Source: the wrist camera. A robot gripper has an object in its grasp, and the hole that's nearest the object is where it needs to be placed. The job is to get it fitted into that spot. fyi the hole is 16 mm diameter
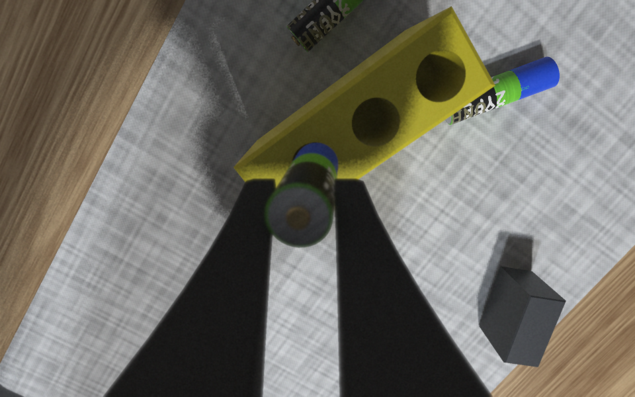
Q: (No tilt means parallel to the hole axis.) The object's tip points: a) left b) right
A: b

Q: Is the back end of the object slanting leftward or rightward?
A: It slants leftward.

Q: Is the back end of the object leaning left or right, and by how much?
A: Left, 5°

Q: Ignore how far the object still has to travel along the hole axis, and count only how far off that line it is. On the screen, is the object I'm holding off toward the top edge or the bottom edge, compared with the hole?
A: top

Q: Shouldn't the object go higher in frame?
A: No
